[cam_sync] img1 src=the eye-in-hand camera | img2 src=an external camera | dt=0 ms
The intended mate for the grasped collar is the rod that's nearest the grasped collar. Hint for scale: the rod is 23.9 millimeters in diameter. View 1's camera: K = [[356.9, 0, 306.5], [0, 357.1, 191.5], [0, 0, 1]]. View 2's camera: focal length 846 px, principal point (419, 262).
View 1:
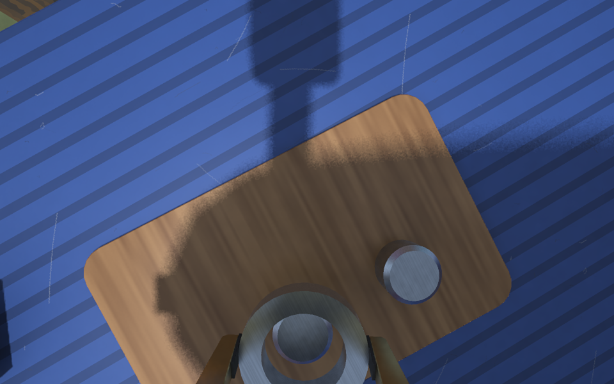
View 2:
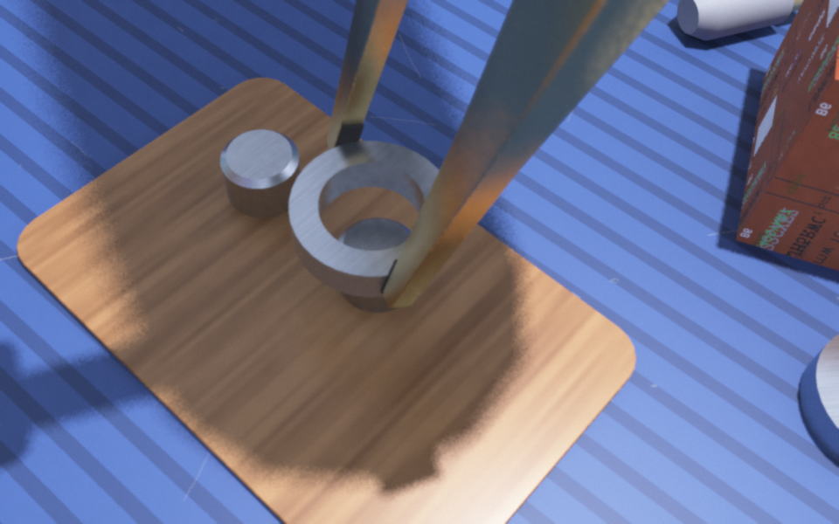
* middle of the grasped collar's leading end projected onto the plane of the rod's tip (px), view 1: (302, 331)

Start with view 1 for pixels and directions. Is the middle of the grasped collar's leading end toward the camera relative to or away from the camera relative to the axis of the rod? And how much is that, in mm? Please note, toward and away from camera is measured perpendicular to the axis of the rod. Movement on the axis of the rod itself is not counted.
1.9 mm toward
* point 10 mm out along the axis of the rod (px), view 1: (304, 347)
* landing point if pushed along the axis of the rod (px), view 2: (371, 248)

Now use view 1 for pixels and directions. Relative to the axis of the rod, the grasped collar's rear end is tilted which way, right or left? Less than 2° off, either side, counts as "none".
left

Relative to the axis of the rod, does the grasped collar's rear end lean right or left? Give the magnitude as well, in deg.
3° left
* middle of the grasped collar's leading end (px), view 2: (371, 228)
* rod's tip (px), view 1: (303, 336)
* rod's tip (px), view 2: (377, 246)
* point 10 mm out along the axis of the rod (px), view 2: (377, 225)
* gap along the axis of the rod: 9.6 mm
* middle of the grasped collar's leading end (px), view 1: (303, 341)
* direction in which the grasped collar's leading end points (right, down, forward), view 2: [-0.06, 0.52, 0.85]
